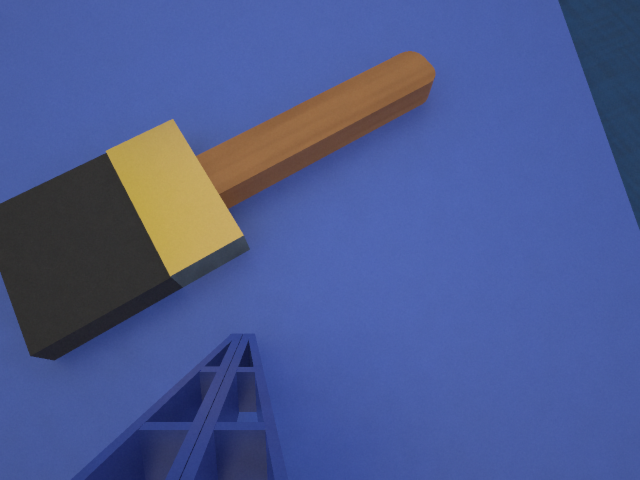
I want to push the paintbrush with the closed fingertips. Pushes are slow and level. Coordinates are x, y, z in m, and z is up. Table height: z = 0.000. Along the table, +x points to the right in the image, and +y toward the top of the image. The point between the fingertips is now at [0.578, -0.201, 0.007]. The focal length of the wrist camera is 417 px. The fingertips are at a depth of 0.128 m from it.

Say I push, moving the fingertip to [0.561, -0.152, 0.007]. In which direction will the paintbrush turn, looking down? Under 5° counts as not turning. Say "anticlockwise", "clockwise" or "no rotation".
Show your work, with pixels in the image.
The push goes from [244, 346] to [203, 203].
In the image, it goes mostly up.
The center of mass is at [196, 190].
The push's line passes through the center of mass.
Pushing up, through the center of mass, slides it with almost no turn.
Answer: no rotation

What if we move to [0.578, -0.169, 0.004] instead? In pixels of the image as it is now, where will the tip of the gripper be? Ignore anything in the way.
[251, 252]

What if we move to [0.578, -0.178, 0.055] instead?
[213, 209]
